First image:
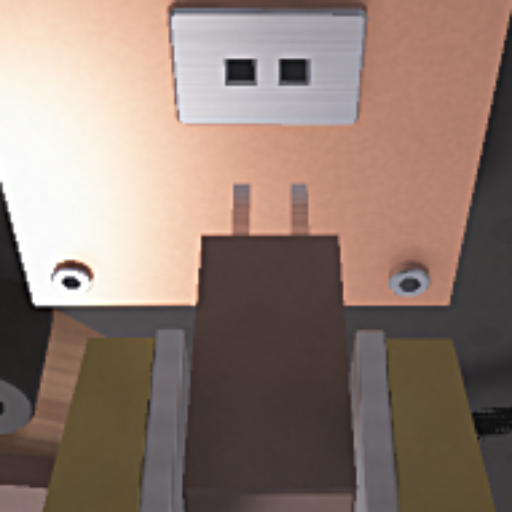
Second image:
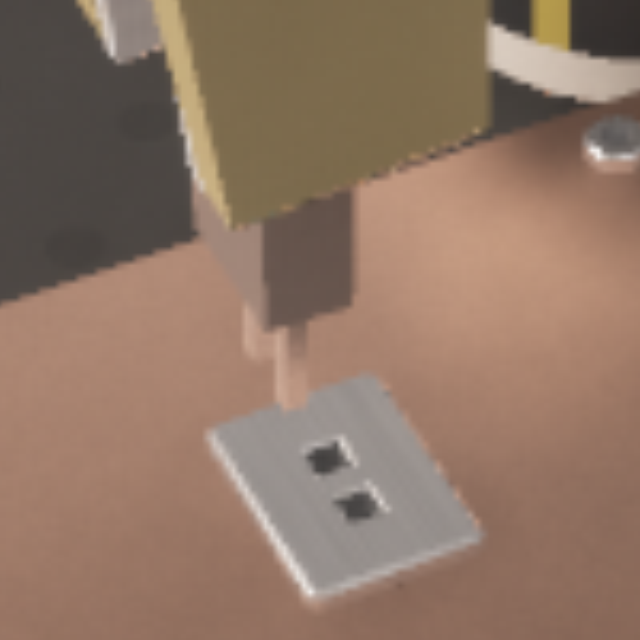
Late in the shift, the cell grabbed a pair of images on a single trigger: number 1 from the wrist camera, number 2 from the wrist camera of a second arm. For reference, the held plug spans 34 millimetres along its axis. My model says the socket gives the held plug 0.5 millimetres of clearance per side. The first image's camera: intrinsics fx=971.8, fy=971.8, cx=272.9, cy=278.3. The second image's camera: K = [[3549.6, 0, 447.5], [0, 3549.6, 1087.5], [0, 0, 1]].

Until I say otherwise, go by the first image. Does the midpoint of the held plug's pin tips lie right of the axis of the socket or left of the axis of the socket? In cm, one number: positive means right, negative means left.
0.03
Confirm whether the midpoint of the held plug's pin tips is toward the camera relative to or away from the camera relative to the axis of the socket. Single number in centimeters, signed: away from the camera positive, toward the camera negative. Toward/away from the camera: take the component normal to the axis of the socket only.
0.45
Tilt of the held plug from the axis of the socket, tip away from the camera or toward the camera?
away
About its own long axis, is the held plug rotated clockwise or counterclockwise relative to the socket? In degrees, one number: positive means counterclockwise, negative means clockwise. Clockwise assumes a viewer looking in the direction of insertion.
0
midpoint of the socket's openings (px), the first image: (267, 72)
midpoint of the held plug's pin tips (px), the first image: (270, 190)
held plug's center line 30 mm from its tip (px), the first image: (269, 469)
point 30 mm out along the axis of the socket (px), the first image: (265, 312)
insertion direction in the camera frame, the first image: [0.00, -0.74, 0.68]
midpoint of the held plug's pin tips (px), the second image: (275, 377)
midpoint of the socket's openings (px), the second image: (343, 479)
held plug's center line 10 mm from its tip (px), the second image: (273, 257)
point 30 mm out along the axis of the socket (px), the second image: (320, 130)
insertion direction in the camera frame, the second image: [0.02, 0.58, 0.82]
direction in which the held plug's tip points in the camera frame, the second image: [-0.02, 0.59, 0.80]
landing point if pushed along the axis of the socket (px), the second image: (285, 503)
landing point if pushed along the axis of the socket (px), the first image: (270, 110)
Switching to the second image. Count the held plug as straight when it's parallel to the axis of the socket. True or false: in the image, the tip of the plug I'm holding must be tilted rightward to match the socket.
True
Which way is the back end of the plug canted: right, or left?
It's canted right.
